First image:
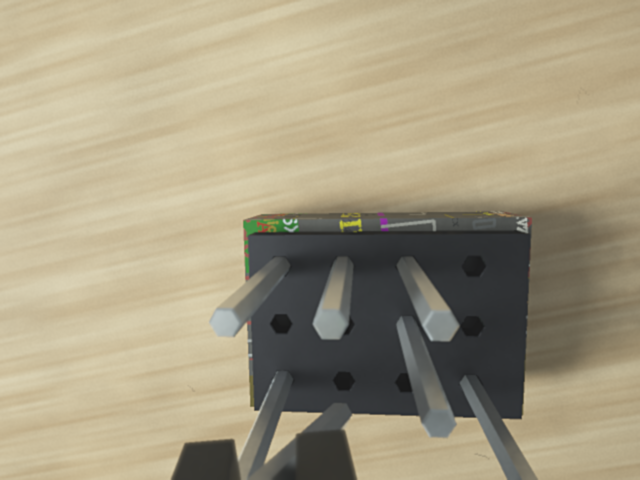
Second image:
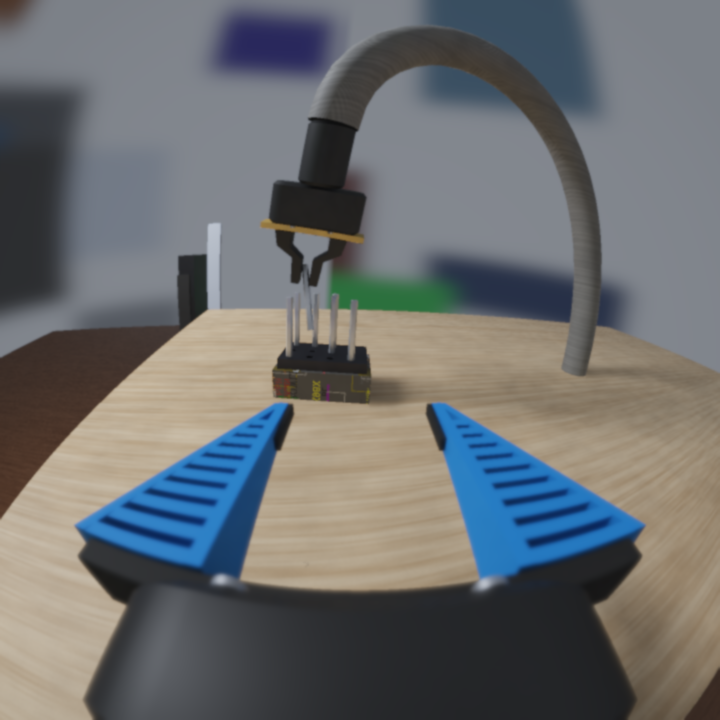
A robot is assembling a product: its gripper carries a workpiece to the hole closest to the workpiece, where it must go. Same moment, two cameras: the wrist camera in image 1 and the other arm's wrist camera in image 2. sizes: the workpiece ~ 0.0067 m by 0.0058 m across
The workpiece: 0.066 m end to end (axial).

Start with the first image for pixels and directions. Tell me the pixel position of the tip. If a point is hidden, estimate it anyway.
(340, 414)
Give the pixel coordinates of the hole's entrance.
(344, 381)
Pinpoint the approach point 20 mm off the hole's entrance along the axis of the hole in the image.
(341, 413)
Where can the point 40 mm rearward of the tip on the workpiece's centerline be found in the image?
(295, 462)
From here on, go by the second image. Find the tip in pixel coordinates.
(310, 330)
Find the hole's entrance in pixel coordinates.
(309, 356)
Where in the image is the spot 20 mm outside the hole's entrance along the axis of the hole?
(310, 337)
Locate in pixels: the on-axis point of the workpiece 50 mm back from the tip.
(306, 280)
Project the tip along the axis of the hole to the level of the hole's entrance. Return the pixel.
(310, 355)
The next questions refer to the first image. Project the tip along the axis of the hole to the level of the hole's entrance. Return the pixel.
(344, 372)
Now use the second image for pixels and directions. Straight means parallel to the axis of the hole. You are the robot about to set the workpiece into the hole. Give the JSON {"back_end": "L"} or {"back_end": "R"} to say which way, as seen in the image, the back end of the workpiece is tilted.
{"back_end": "L"}
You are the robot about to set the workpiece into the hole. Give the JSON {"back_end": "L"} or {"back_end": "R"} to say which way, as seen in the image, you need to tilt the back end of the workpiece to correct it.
{"back_end": "R"}
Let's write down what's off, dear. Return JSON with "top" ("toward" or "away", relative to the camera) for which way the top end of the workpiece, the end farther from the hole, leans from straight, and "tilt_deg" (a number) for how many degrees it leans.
{"top": "away", "tilt_deg": 18}
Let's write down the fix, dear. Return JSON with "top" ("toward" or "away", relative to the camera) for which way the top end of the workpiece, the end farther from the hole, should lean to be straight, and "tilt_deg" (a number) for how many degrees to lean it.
{"top": "toward", "tilt_deg": 18}
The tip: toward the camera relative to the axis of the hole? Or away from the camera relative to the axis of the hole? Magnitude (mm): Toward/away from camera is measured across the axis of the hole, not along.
away, 3.0 mm
